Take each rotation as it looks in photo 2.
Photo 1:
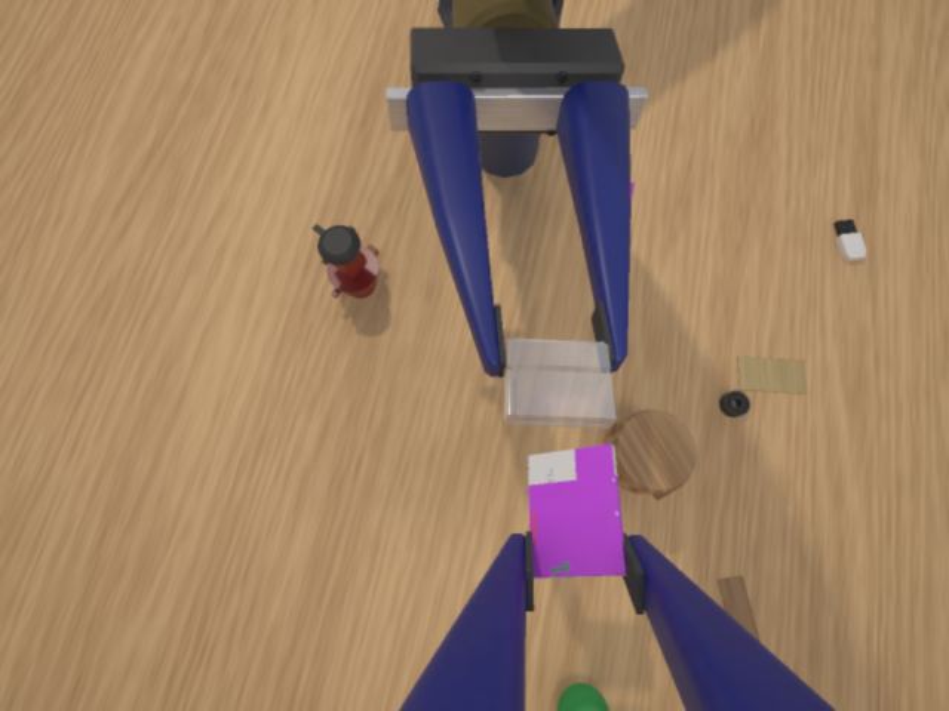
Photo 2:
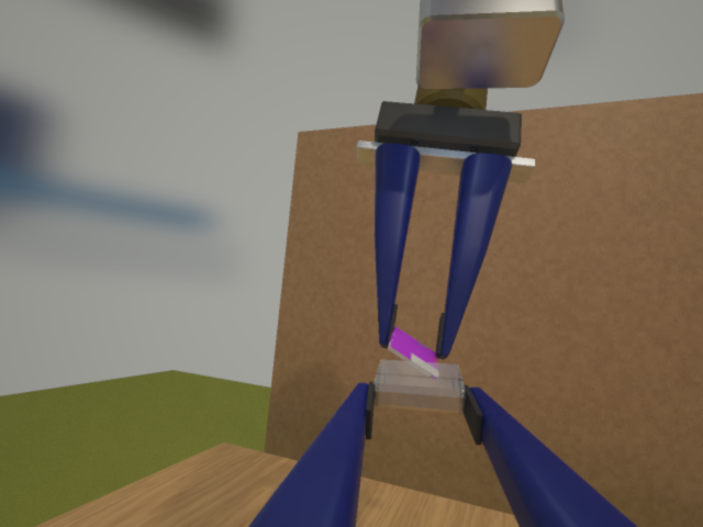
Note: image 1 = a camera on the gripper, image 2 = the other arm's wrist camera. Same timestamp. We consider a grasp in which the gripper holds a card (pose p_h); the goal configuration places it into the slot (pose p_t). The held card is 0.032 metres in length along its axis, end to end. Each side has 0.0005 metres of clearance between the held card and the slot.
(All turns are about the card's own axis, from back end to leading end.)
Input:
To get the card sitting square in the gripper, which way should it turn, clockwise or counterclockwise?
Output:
Counterclockwise
